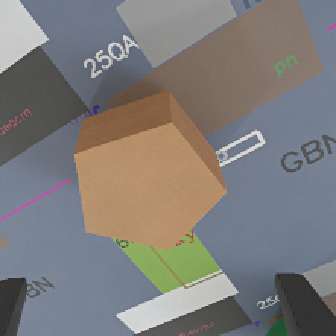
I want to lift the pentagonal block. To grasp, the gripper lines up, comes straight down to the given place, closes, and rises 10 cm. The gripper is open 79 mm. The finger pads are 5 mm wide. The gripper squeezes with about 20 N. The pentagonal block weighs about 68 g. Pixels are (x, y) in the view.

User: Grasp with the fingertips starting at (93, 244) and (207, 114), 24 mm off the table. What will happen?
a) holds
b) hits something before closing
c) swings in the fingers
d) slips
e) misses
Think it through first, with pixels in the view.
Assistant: Way in: clear.
The fingers overlap it by 6 mm from their tips.
Width at the pads: 57 mm
Once gripped, the pads press on it about 20° from head-on.
Weight: about 68 g
Center of mass: (145, 174), 1 mm horizontally from the middle of where it's gripped
The pads can hold that.
Answer: a
